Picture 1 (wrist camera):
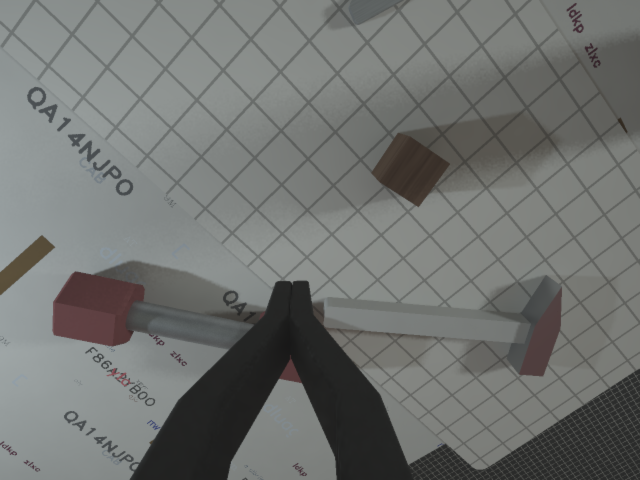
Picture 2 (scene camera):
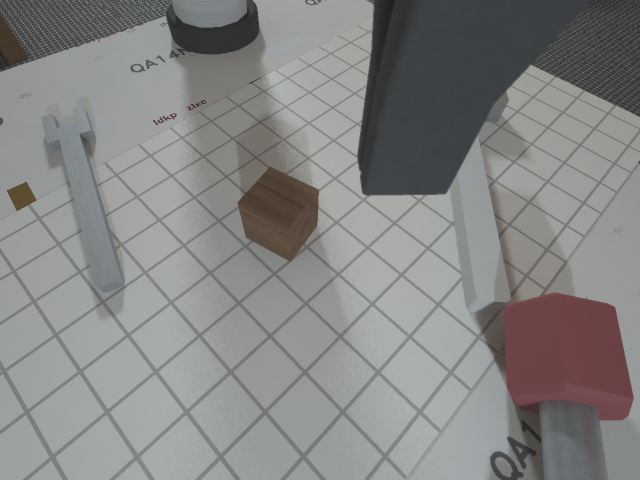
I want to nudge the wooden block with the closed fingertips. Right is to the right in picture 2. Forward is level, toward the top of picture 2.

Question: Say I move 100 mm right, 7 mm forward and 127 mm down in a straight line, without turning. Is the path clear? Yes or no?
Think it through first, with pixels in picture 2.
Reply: Path of the gripper's tip: (400, 172) to (532, 324)
Height above the table: 145 mm to 18 mm
After 130 mm, a finger hits the dumbbell at (544, 320).
Answer: No
